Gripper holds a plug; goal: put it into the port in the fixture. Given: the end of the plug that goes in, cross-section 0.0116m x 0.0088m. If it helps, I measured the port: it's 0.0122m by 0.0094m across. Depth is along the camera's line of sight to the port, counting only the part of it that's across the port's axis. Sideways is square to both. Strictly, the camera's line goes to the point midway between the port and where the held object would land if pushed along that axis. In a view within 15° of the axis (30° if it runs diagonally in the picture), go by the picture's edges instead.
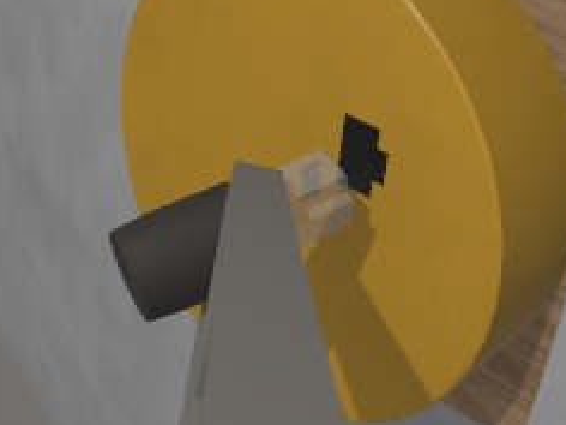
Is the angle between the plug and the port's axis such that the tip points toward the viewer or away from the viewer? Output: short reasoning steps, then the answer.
If it were straight, the plug would be seen about 47° from end-on
It's seen about 68° from end-on
Its tail end leans 68 - 47 = 21° away from the viewer, so its tip points toward the viewer
Final answer: Toward
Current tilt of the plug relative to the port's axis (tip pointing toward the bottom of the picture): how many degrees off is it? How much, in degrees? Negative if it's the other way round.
-1
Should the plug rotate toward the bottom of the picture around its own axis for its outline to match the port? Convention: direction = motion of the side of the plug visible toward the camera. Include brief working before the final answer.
Across its tip, its midline runs from (319, 170) to (350, 206)
Matched to the port, that would run from (319, 174) to (350, 202)
So it's rolled about 10° toward the bottom of the picture
Final answer: No
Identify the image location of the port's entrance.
(357, 156)
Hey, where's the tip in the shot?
(334, 188)
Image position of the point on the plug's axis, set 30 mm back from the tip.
(154, 266)
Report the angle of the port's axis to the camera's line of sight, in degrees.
45°
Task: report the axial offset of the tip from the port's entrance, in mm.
6.1 mm
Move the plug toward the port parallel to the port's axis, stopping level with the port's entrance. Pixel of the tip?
(360, 177)
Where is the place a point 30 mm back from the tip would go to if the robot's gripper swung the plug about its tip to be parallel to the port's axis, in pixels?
(177, 254)
